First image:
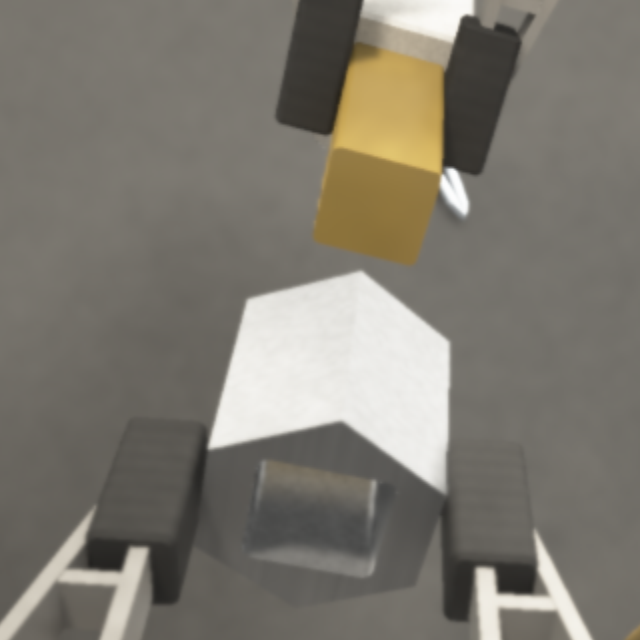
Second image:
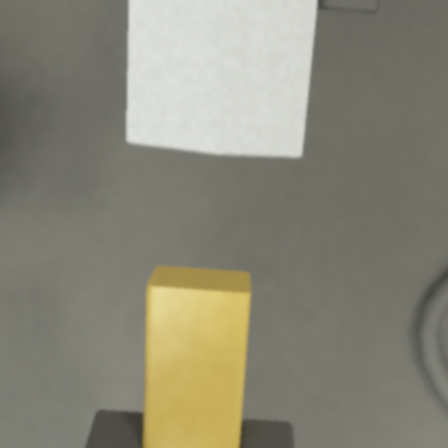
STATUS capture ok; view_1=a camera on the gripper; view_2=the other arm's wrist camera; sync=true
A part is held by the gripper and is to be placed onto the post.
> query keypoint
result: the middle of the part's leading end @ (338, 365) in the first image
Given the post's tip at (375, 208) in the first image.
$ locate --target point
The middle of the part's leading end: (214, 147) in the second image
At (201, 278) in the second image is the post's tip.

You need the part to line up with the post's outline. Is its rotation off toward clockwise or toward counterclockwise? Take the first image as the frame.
It's off toward counterclockwise.
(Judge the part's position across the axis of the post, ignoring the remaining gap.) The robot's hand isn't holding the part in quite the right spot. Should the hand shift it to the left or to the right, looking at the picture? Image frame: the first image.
It should shift it to the right.
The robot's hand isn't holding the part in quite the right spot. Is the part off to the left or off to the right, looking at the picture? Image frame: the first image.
It's off to the left.
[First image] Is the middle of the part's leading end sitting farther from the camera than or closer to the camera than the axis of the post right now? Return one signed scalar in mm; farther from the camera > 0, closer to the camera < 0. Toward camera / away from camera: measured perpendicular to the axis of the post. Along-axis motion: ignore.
11.4
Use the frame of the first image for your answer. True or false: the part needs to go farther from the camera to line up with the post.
False
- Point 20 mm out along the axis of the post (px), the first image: (364, 306)
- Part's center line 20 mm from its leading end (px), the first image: (321, 486)
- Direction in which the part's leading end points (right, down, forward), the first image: [0.03, -0.65, 0.76]
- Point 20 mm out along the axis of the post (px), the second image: (209, 112)
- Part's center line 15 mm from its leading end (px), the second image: (222, 24)
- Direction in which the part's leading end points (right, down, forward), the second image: [-0.08, 0.92, 0.38]
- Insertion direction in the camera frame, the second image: [-0.08, 0.92, 0.37]
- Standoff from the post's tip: 15.4 mm
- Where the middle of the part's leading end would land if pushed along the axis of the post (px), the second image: (208, 261)
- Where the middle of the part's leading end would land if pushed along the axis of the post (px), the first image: (349, 289)
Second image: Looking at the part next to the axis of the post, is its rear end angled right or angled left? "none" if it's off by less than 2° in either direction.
none
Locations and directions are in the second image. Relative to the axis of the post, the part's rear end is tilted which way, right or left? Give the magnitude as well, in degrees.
0°
